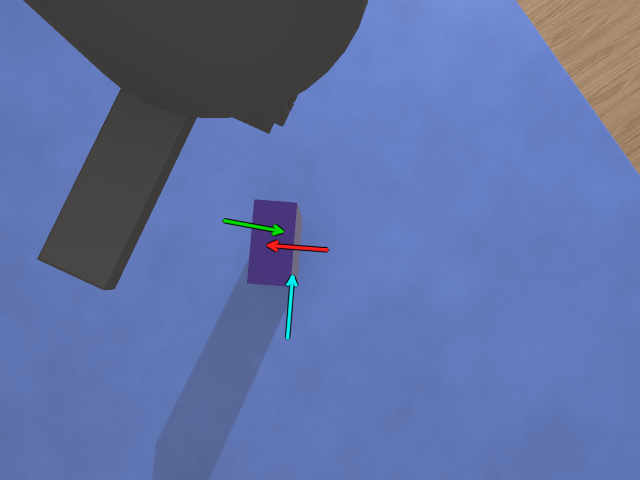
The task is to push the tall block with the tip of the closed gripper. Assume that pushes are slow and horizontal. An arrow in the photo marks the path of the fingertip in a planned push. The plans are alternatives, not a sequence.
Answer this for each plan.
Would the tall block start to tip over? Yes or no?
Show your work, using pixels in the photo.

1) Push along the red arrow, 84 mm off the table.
Center of mass: (278, 246)
Path: (326, 249) to (268, 245)
The push is 84 mm up, and the edge of the base is 13 mm past the center of mass.
Tipping takes table friction over about 0.2, and most tables have more.
Answer: Yes

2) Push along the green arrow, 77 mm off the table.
Center of mass: (278, 246)
Path: (224, 220) to (282, 231)
The push is 77 mm up, and the edge of the base is 15 mm past the center of mass.
Tipping takes table friction over about 0.2, and most tables have more.
Answer: Yes
